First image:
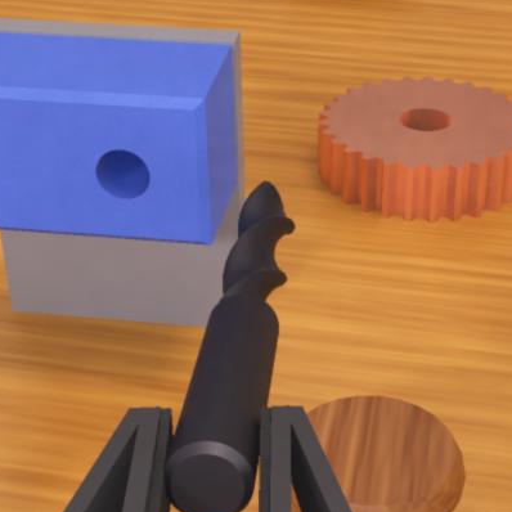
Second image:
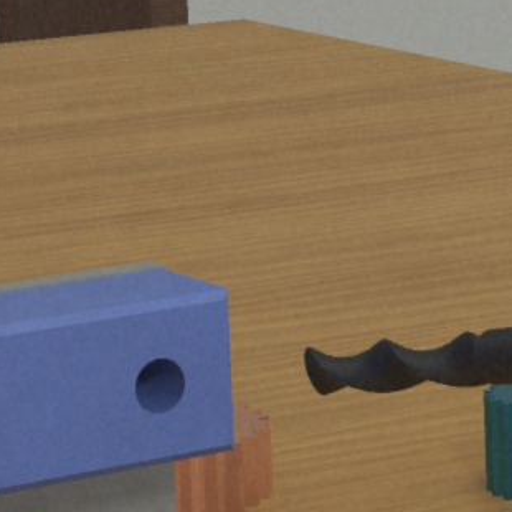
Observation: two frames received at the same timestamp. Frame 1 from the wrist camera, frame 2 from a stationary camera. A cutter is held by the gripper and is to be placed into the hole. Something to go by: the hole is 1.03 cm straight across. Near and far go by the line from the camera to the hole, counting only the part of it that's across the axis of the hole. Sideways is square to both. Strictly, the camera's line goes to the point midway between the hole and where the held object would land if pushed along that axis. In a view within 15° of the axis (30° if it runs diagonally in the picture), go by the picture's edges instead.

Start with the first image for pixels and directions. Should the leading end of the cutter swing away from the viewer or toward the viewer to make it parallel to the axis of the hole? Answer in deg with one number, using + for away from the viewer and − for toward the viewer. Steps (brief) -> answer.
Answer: If it were straight, the cutter would be seen about 31° from end-on
It's seen about 18° from end-on
Its back end leans 31 - 18 = 13° toward the viewer, so its leading end points away from the viewer
Final answer: -13
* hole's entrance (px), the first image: [122, 174]
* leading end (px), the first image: [270, 206]
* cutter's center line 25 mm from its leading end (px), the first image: [260, 254]
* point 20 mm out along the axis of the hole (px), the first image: [92, 228]
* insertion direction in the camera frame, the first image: [0.15, -0.53, 0.83]
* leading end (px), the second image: [316, 371]
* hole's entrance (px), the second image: [160, 386]
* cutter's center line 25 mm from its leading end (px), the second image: [396, 364]
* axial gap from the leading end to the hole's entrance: 7.2 mm
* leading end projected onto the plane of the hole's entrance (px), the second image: [297, 364]
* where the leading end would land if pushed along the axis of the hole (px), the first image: [277, 187]
